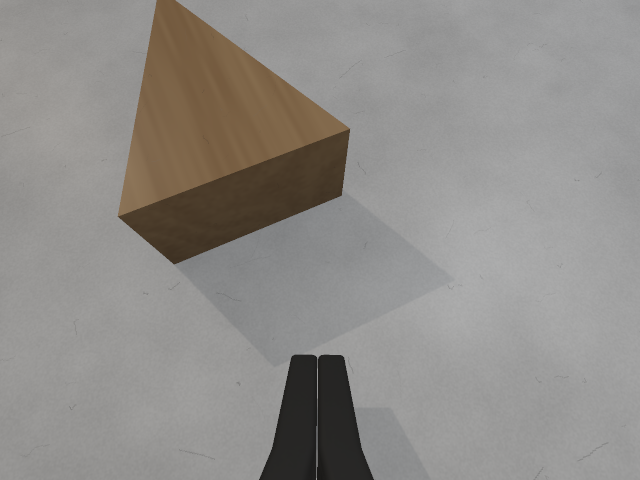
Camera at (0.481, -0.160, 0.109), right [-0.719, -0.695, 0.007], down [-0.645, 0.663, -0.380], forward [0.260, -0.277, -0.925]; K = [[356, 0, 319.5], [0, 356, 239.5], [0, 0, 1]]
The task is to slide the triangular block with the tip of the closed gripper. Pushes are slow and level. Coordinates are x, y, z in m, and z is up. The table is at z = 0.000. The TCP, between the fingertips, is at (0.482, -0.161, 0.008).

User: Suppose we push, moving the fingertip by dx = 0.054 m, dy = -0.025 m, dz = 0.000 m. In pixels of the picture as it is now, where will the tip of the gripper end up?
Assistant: (250, 195)

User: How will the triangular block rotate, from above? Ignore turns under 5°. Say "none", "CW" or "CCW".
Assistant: none

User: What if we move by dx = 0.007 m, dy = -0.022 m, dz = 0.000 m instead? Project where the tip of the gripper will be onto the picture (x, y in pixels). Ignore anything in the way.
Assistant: (354, 301)

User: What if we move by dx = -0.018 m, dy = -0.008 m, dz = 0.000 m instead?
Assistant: (387, 406)
